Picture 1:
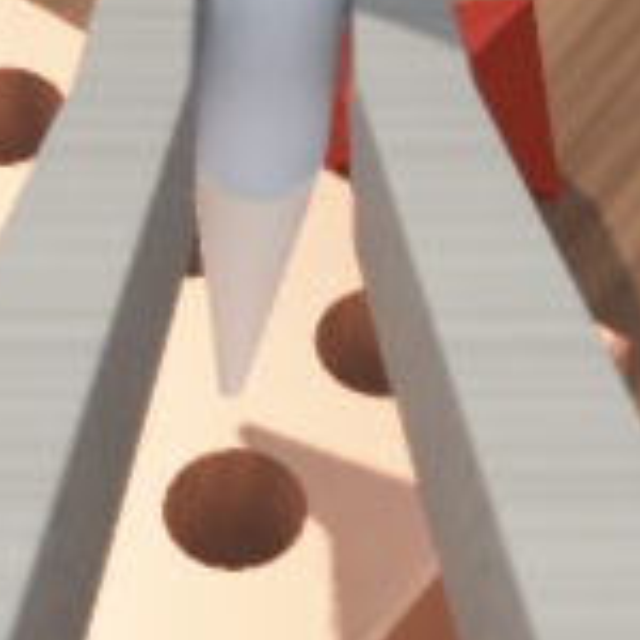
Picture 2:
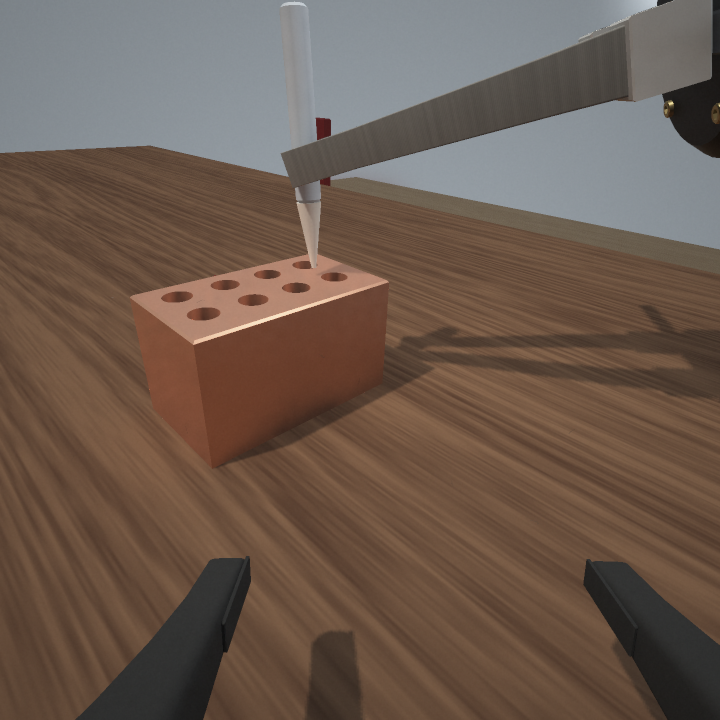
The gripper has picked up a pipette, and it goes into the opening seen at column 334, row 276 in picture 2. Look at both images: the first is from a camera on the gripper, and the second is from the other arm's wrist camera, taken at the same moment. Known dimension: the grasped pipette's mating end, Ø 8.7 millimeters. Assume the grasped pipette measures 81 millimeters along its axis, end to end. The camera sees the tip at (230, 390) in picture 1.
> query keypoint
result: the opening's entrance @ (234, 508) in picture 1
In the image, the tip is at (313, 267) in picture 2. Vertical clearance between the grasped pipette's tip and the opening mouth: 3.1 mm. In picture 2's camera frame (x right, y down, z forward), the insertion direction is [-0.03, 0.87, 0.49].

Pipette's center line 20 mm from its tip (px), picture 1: (253, 188)
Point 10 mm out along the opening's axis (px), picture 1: (233, 423)
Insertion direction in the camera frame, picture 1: [0.00, 0.68, 0.74]
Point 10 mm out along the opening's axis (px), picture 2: (334, 250)
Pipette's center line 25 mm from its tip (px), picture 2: (308, 196)
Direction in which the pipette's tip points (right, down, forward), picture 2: [0.04, 0.91, 0.40]
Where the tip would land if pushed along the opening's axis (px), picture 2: (314, 275)
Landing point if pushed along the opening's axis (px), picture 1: (230, 416)
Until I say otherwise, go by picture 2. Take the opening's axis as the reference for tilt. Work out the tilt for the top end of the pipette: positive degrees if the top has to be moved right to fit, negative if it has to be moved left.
+4°
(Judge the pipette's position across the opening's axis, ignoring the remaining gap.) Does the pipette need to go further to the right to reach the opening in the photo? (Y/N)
Y
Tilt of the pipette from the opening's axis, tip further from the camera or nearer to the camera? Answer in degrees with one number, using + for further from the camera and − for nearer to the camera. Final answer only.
-6
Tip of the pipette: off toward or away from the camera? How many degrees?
Toward, 6°
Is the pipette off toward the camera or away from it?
away
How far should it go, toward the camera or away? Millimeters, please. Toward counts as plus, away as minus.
+1.4 mm
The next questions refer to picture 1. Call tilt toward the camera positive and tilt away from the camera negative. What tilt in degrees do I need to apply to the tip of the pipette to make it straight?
-5°
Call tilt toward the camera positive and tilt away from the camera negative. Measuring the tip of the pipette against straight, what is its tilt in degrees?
+5°
